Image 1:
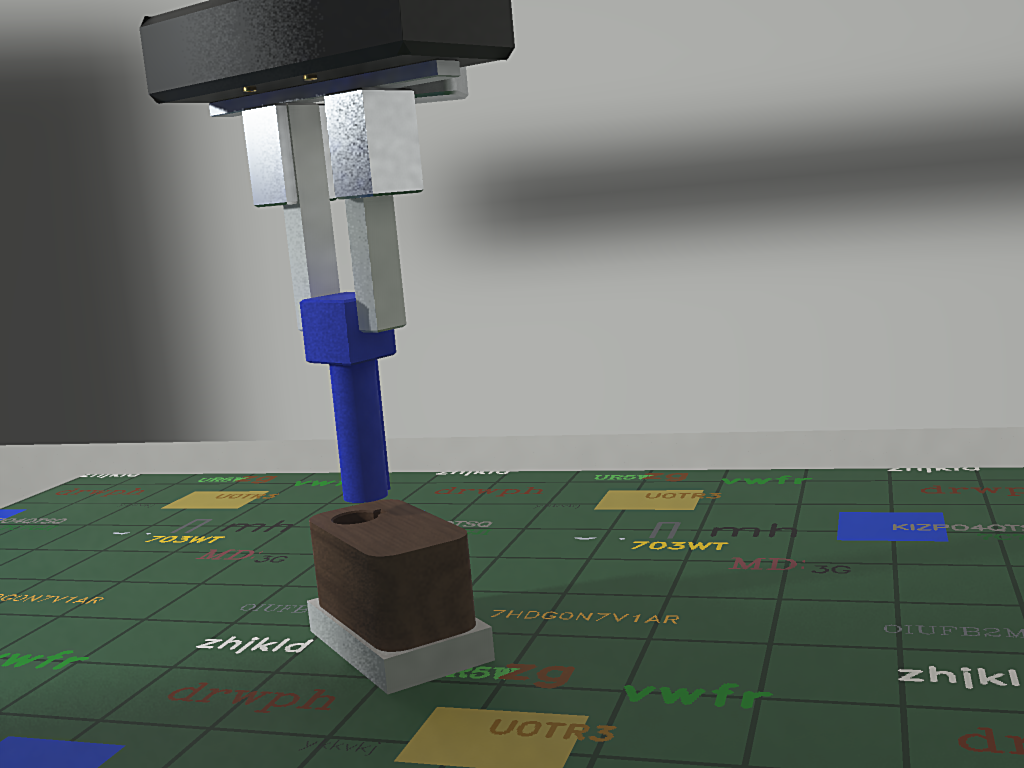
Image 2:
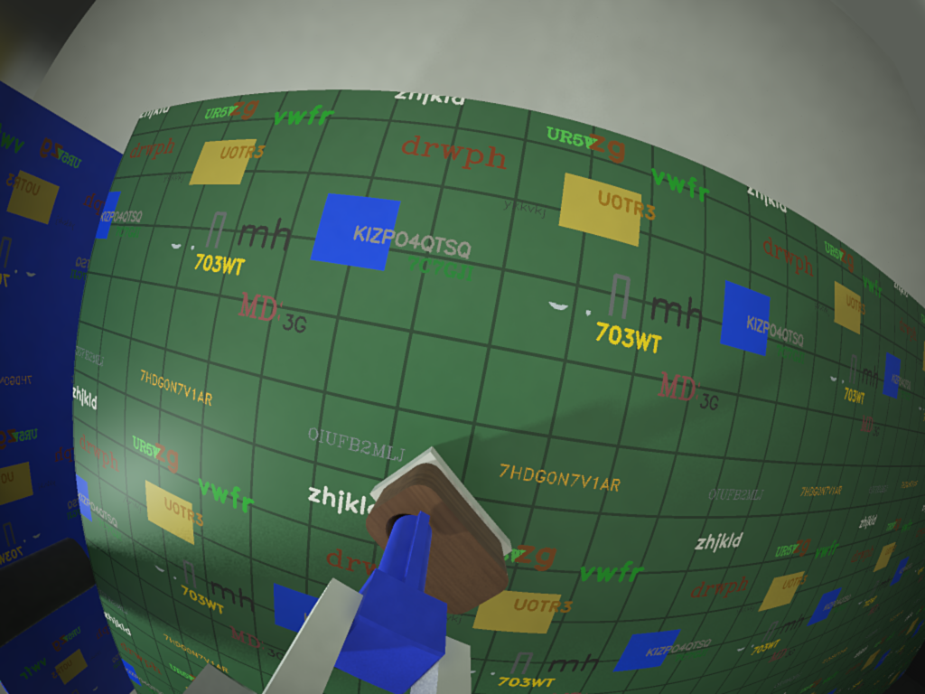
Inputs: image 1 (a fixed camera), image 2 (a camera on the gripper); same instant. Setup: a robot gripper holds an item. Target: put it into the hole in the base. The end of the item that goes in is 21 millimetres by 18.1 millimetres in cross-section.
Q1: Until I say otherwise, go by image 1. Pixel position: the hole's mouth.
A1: (355, 517)
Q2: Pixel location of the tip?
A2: (365, 496)
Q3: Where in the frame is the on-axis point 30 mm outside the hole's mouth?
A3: (347, 445)
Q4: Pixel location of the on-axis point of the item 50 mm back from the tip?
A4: (353, 376)
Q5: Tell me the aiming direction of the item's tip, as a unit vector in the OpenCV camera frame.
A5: [0.08, 0.98, 0.19]
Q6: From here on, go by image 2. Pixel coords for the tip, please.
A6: (412, 532)
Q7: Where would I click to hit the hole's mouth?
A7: (405, 531)
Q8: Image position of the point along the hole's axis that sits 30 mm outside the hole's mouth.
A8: (395, 562)
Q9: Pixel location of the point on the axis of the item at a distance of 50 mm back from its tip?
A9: (396, 596)
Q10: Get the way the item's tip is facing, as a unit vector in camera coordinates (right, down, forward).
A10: [-0.01, 0.00, 1.00]
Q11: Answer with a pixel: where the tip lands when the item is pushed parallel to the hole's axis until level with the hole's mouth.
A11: (414, 525)
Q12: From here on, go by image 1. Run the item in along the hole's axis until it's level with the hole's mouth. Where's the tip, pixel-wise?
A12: (367, 514)
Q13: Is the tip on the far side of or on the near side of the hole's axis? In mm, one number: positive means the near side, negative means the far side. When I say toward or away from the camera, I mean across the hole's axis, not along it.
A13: -2.1
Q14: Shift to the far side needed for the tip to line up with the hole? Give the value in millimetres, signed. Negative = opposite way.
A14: -2.1
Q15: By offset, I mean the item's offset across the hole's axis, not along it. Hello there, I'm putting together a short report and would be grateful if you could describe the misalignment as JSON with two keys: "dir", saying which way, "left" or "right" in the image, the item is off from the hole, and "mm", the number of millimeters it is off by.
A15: {"dir": "right", "mm": 5.1}
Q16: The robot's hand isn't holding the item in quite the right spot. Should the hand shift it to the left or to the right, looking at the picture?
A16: It should shift it to the left.
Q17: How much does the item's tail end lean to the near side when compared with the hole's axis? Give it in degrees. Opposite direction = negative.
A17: 1
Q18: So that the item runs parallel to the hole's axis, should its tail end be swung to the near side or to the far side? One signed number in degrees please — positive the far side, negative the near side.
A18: 1
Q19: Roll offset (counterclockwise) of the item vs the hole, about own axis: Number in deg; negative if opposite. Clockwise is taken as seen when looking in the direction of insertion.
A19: 21
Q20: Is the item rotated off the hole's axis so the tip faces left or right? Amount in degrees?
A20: 0°
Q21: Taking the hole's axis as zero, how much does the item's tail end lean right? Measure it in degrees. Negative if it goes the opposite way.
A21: 0
